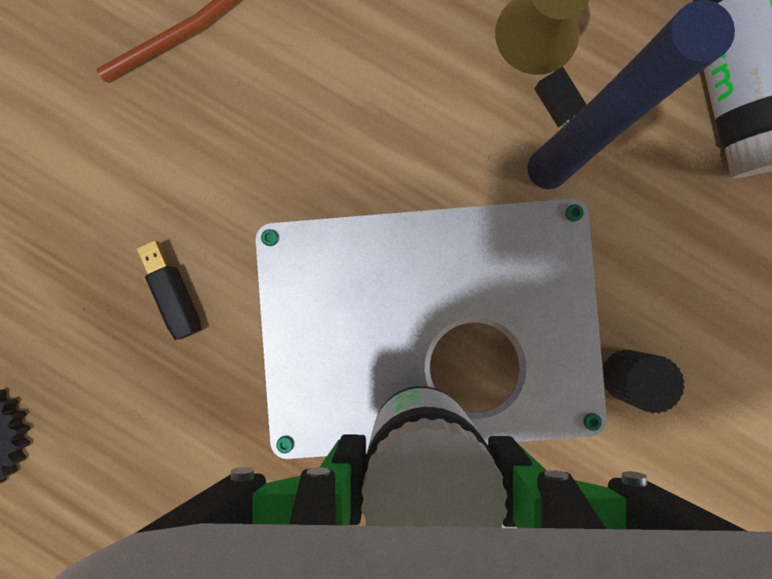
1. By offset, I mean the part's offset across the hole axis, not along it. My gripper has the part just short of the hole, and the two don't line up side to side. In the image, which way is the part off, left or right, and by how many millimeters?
Left, 21 mm
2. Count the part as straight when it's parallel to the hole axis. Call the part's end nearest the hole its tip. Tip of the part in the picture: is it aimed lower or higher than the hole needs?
lower
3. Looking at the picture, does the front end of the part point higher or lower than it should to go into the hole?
lower
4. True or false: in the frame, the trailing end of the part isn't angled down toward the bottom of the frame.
True
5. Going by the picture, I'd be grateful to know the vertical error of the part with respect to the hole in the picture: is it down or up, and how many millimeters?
Down, 20 mm
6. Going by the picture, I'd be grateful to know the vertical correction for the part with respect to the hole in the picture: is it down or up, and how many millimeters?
Up, 20 mm
